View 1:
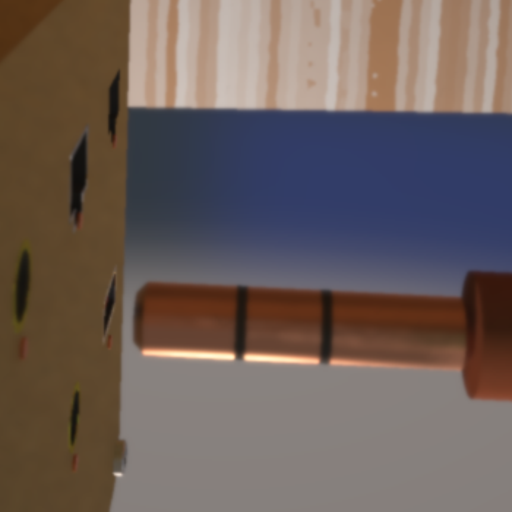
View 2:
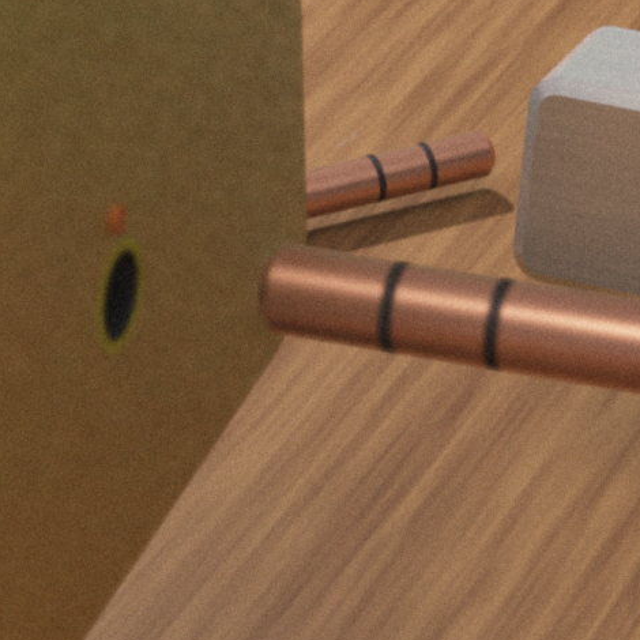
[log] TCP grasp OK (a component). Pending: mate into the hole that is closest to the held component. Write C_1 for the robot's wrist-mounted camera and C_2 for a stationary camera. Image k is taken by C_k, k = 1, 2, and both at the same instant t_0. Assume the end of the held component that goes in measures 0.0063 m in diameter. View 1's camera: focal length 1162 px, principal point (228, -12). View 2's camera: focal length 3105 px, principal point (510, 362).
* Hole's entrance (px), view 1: (22, 285)
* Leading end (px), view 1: (135, 316)
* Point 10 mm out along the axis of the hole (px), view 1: (131, 291)
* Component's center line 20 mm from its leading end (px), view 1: (358, 328)
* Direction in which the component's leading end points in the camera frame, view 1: [-1.00, -0.04, 0.03]
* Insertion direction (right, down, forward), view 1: [-1.00, -0.04, 0.03]
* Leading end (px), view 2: (268, 286)
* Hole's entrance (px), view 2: (120, 295)
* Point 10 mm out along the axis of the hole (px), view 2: (254, 317)
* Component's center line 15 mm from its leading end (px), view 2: (474, 320)
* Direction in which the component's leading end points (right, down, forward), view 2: [-0.96, -0.16, 0.23]
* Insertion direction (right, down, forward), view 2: [-0.96, -0.16, 0.23]
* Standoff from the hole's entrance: 1.06 cm
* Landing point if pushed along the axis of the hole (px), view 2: (127, 263)
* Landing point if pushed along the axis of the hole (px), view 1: (18, 311)
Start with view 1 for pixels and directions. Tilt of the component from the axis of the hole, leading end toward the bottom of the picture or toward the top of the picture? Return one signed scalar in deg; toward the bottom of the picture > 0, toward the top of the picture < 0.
0
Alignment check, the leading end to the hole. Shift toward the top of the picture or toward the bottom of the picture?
Up
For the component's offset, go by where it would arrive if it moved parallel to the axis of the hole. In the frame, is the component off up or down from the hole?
down
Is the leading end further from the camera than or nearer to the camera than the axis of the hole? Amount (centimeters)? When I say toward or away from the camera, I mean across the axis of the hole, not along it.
0.06 cm nearer
